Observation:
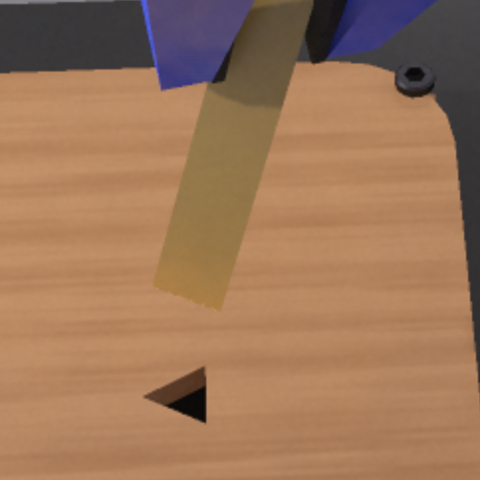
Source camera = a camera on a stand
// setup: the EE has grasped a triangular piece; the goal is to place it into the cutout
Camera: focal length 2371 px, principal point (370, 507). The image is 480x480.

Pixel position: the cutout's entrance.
(184, 395)
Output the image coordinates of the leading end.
(191, 288)
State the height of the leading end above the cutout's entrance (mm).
20 mm
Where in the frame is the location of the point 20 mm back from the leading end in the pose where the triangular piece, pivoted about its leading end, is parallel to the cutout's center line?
(182, 191)
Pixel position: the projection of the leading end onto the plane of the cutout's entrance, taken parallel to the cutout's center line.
(199, 377)
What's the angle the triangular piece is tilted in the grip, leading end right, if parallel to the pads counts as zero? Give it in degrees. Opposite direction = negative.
-18
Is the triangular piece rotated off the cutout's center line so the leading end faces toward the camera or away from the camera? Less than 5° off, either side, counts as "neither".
toward
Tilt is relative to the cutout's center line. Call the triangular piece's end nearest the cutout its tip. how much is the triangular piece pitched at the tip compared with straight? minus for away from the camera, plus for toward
+9°
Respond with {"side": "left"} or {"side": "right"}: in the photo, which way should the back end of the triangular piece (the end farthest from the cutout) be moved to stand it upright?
{"side": "left"}
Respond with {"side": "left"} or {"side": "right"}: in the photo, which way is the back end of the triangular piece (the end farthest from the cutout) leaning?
{"side": "right"}
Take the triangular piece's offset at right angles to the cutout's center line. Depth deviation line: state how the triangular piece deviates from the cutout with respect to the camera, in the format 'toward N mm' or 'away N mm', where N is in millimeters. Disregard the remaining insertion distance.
away 3 mm
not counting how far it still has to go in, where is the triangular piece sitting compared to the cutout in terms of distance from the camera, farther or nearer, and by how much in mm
farther, 3 mm
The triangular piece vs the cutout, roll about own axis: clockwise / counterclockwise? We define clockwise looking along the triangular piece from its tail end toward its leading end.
counterclockwise
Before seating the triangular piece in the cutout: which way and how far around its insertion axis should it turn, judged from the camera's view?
clockwise 12°
